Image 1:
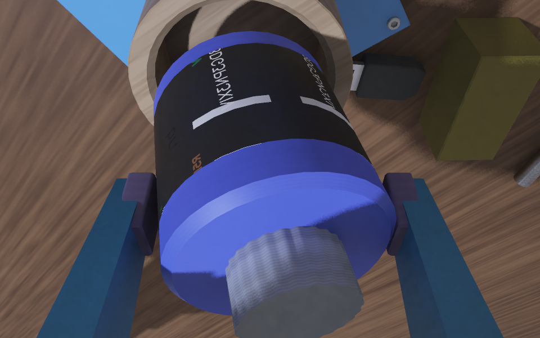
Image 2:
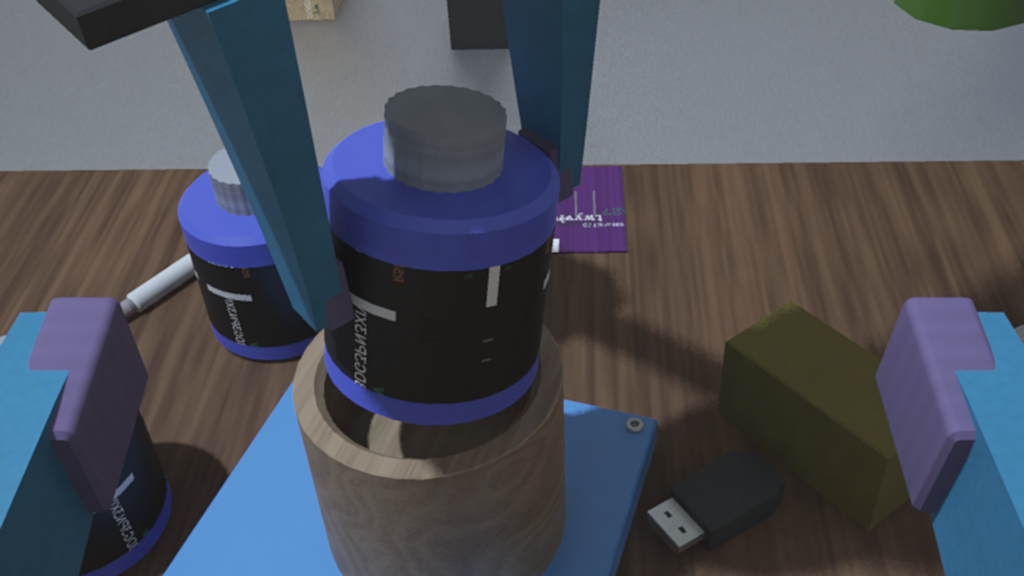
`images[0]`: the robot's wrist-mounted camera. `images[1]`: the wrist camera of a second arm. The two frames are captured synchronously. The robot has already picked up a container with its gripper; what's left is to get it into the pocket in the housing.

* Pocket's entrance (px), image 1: (242, 86)
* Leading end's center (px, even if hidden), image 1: (242, 107)
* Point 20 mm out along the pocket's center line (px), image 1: (242, 133)
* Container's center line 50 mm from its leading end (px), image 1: (283, 256)
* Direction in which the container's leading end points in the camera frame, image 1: [-0.21, -0.71, 0.67]
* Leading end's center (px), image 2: (431, 360)
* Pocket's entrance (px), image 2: (427, 372)
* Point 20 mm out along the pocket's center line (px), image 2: (419, 309)
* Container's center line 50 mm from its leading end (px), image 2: (442, 170)
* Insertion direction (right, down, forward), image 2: [0.05, 0.76, 0.65]
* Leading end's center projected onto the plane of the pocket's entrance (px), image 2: (434, 379)
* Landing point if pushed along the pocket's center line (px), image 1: (242, 94)
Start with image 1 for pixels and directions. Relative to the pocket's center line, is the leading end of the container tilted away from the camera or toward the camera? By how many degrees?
Away, 1°
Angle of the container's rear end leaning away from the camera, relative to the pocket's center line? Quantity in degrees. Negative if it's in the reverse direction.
-1
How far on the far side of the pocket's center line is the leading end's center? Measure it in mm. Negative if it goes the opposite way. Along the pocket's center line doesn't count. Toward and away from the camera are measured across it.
+3
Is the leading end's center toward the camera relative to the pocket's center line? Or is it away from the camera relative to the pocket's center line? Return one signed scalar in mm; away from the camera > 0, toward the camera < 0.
+3
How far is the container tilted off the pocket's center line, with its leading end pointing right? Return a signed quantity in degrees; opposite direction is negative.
-10
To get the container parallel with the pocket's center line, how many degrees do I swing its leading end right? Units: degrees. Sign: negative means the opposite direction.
+10
